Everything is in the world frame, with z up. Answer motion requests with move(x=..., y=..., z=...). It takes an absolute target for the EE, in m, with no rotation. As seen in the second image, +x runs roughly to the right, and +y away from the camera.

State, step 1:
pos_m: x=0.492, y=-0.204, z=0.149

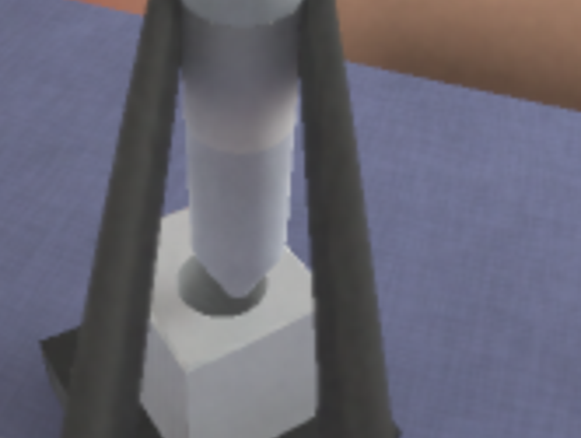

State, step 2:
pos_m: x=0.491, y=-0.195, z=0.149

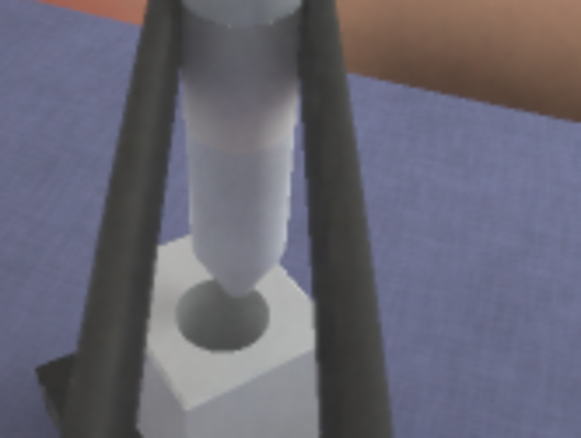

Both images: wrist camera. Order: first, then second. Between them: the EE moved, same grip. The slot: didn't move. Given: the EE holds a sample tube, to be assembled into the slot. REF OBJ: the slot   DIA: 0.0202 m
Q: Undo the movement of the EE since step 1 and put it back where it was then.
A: move(x=0.492, y=-0.204, z=0.149)
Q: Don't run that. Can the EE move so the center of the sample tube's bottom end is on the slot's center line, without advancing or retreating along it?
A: move(x=0.488, y=-0.200, z=0.149)
